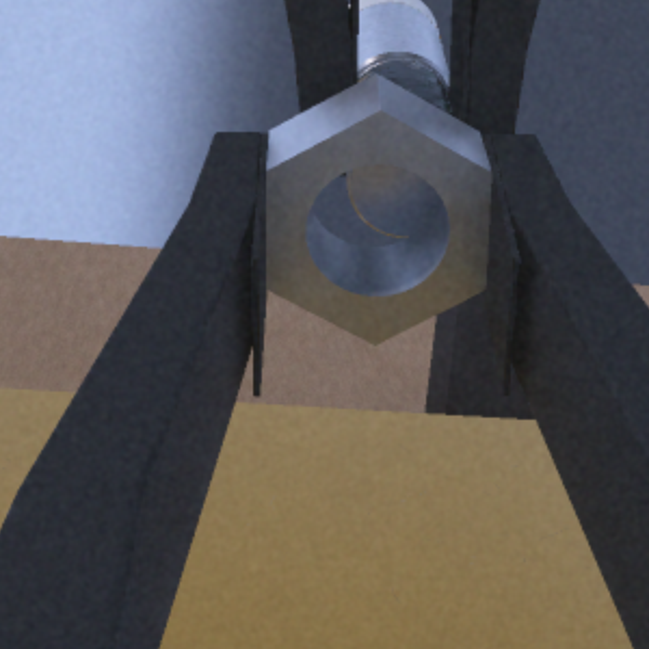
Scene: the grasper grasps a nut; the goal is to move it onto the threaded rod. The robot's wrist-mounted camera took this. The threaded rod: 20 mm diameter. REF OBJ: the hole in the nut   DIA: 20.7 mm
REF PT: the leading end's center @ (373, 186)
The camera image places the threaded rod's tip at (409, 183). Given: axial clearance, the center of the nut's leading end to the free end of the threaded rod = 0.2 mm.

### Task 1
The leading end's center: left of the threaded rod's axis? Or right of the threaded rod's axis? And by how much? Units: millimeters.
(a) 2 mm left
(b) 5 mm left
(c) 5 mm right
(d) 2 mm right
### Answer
b
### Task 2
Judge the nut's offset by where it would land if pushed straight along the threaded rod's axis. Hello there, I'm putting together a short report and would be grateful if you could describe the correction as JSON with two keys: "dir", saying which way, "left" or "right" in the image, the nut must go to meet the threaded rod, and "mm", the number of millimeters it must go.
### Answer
{"dir": "right", "mm": 5}
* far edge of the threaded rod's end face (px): (415, 236)
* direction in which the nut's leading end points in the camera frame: [-0.04, -0.34, 0.94]
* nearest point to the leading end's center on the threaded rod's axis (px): (409, 184)
